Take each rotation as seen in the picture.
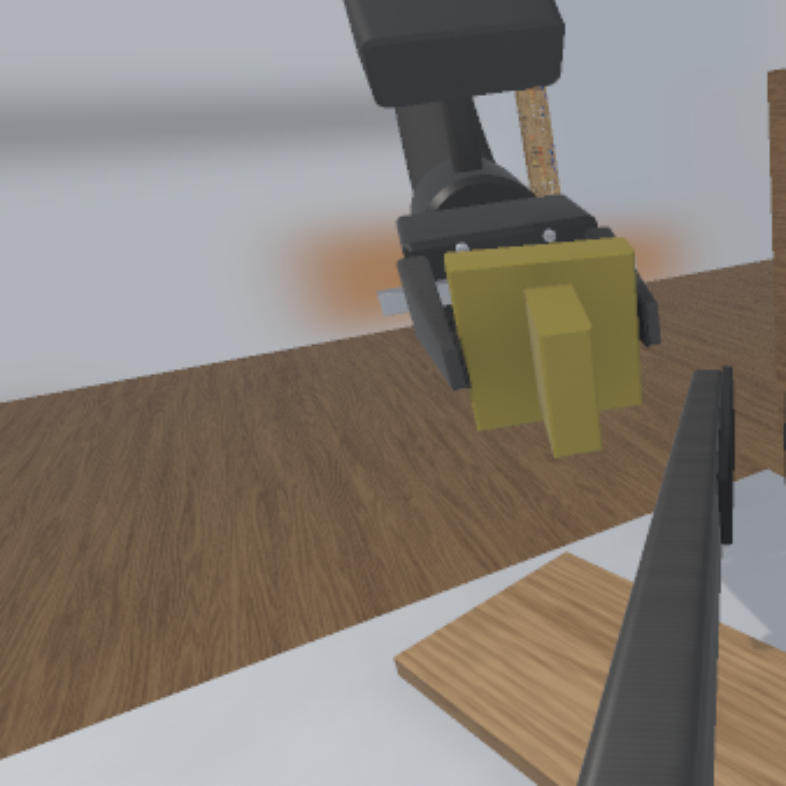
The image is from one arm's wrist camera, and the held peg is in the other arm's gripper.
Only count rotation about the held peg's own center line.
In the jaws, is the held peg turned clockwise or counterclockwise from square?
Clockwise

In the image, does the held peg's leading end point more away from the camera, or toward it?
Toward
